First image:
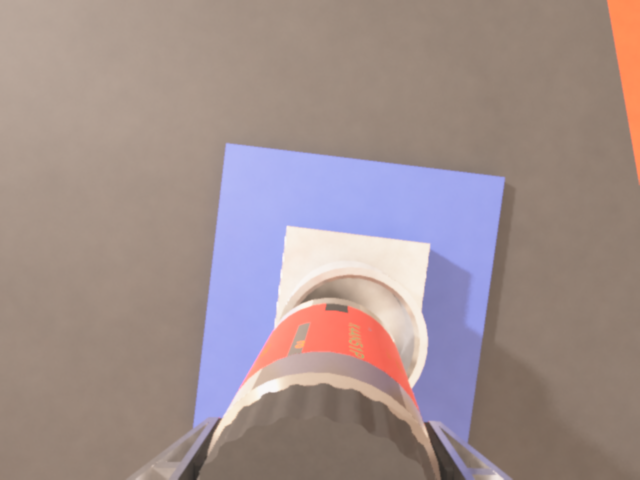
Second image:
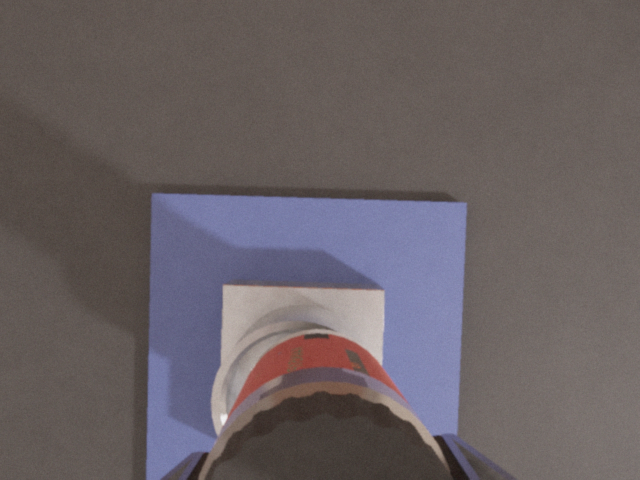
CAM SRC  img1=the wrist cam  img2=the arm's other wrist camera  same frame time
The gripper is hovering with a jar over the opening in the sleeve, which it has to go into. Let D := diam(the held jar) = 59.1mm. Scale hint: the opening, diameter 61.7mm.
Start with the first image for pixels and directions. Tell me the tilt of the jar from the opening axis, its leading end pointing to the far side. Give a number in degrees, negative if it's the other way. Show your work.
Leading end at (331, 360)
50 mm back along its center line: (324, 440)
If it were straight, that would be at (334, 427)
The difference has a component of 11.5 px to the far side
At about 3.31 px/mm, that's 11.5 / 3.31 = 3.5 mm
Its rear end leans asin(3.5 / 50) = 4° that way, so its leading end points to the near side
Answer: -4
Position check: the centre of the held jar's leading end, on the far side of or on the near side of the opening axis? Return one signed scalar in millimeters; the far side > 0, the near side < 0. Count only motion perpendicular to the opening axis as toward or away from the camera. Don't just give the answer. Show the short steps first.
The first image: leading end at (331, 360), opening at (351, 342)
The second image: leading end at (317, 402), opening at (296, 405)
Let g be the gap along the axis, d the offset away from the first image's camera, and s the offset to the right in the first image
s ≈ -10.4 mm
In the first image it looks 5.6 mm out along the axis: 0.33 g + 0.94 d + 0.09 s = 5.6
In the second image it looks -2.2 mm out along the axis: 0.44 g - 0.83 d + 0.35 s = -2.2
Solving: g = 9.9 mm, d = 3.5 mm
Answer: +3.5
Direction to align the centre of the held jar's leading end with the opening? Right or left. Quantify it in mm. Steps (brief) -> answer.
Leading end at (331, 360), opening at (351, 342)
Gap along the axis ≈ 9.7 mm
Pushed straight in, it lands at (331, 352)
Its miss has a component of 21.5 px left
Scale that way ≈ 2.08 px/mm
Offset = 21.5 / 2.08 = 10.3 mm
Answer: 10.3 mm right
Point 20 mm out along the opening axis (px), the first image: (355, 358)
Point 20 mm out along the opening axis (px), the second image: (291, 431)
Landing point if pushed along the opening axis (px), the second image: (317, 392)
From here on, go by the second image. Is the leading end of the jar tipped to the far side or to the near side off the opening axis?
Far side
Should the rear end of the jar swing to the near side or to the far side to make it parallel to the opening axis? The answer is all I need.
Far side
